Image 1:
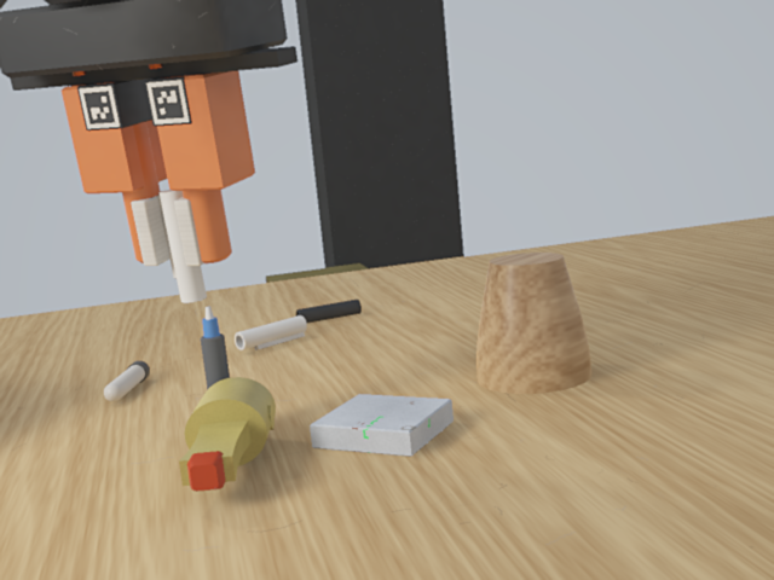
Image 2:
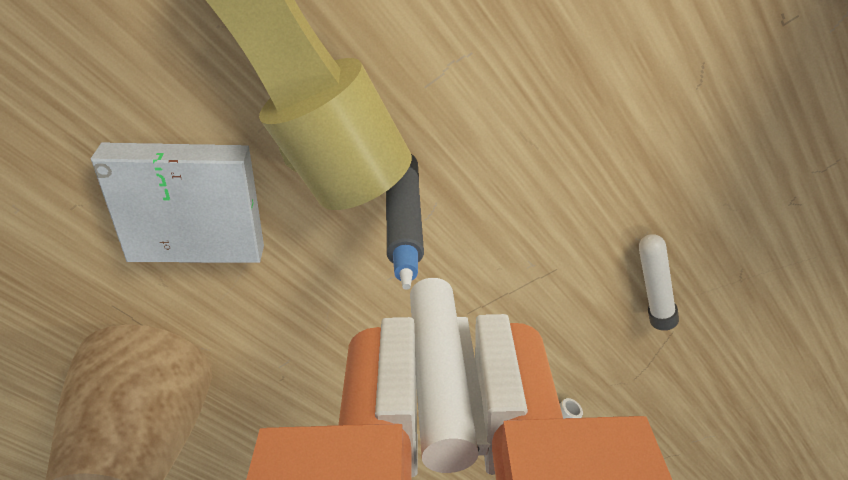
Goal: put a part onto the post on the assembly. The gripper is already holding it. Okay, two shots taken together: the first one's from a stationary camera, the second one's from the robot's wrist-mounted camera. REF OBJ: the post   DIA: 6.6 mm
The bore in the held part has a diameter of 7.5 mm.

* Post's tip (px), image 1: (208, 307)
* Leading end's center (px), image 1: (194, 299)
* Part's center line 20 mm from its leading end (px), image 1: (184, 252)
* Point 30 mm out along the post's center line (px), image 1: (198, 234)
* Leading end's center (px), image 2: (431, 293)
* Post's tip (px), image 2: (406, 286)
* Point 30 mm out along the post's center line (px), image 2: (410, 386)
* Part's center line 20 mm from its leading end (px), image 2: (438, 354)
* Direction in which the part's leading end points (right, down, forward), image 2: [-0.07, -0.58, 0.81]
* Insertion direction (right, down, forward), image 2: [-0.05, -0.64, 0.76]
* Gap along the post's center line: 3.3 mm
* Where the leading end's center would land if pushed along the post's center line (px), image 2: (430, 284)
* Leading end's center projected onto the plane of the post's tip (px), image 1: (195, 307)
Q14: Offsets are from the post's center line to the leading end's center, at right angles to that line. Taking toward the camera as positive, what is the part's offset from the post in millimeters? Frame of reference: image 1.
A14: -3.1 mm
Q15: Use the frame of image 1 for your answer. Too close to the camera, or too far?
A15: Too far.
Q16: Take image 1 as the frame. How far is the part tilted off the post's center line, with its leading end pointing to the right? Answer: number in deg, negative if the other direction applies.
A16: 3
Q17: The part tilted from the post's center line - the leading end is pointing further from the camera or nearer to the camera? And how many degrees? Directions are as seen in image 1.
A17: 3° further
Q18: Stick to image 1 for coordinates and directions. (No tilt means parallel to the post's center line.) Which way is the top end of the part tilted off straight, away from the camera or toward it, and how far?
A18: Toward the camera, 3 degrees
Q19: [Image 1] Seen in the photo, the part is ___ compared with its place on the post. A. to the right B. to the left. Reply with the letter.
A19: B
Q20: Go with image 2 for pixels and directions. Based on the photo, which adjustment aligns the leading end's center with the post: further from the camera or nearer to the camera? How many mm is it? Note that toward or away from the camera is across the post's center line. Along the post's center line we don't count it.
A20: 0.3 mm further
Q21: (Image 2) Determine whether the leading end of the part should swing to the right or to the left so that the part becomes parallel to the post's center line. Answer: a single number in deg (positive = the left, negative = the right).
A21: -1
